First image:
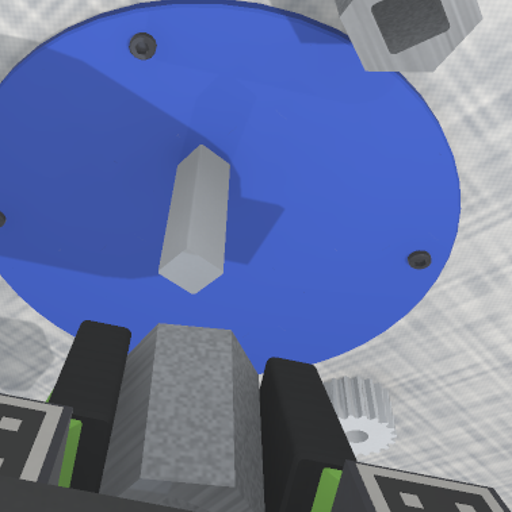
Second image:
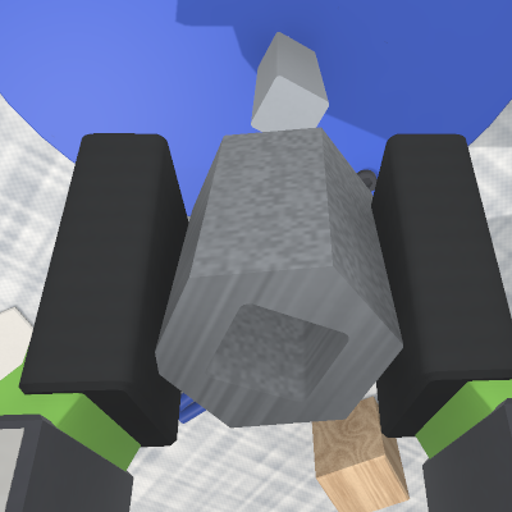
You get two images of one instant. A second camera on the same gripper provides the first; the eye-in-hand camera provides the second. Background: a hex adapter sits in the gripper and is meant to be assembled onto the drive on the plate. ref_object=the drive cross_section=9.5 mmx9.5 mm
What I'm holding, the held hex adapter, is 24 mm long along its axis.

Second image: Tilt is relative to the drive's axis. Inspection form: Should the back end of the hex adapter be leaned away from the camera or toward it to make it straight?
The back end should be leaned 6° toward the camera.
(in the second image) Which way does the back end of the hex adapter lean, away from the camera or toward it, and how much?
Away from the camera, 6 degrees.
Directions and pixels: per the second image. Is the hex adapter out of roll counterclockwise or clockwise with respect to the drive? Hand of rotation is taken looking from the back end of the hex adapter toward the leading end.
counterclockwise
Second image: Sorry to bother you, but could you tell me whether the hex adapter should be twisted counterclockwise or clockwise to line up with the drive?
Clockwise
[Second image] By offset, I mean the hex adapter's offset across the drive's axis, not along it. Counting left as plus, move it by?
-1.5 mm
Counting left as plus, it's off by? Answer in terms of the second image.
1.5 mm
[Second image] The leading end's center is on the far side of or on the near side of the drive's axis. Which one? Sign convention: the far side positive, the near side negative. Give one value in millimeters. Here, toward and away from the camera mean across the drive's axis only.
3.2
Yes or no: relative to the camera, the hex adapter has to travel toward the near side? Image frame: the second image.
Yes
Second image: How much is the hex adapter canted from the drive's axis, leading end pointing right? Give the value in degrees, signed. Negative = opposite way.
2
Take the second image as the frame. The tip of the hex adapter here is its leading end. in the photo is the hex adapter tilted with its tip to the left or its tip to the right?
right
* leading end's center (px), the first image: (189, 366)
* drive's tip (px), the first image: (190, 272)
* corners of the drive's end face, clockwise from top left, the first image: (156, 272), (187, 247), (224, 272), (193, 295)
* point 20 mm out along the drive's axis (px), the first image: (179, 360)
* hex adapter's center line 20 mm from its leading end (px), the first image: (183, 490)
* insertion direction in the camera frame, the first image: [0.10, -0.61, 0.79]
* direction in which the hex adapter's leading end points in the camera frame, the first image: [0.05, -0.53, 0.84]
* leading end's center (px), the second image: (282, 200)
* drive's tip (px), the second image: (289, 114)
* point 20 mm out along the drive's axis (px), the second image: (293, 166)
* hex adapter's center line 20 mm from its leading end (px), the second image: (277, 318)
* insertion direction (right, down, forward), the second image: [-0.07, -0.46, 0.89]
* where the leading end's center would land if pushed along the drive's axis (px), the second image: (281, 133)
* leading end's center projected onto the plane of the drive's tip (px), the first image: (200, 262)
